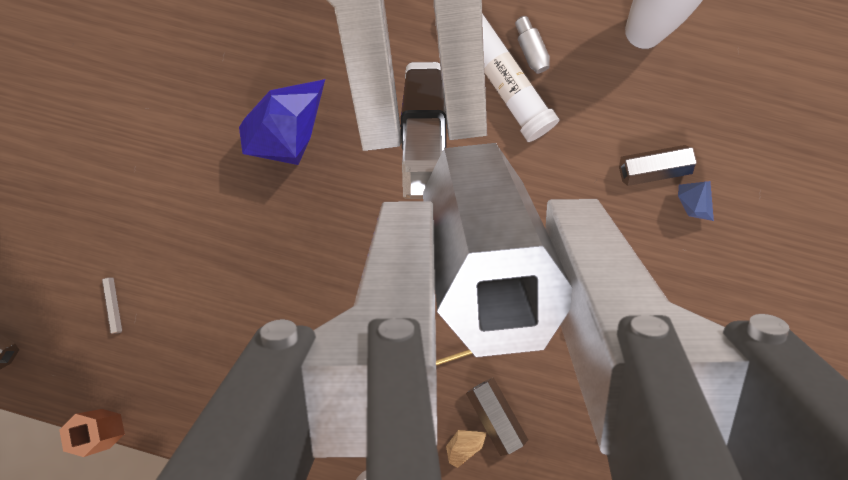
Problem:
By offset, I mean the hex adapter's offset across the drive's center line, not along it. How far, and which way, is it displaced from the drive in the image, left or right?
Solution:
11.2 mm right

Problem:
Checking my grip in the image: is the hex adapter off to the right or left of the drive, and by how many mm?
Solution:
Right, 11.2 mm

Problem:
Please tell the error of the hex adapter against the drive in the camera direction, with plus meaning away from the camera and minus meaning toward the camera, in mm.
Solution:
+1.3 mm

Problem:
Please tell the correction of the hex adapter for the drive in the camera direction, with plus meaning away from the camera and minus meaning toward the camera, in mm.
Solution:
-1.3 mm

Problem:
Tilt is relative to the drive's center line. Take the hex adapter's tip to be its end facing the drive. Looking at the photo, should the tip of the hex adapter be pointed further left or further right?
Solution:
It should be pointed further right.

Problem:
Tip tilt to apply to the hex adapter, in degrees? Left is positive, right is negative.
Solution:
-3°

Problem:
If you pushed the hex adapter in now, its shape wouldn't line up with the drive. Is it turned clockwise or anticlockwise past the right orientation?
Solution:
It's turned anticlockwise past it.
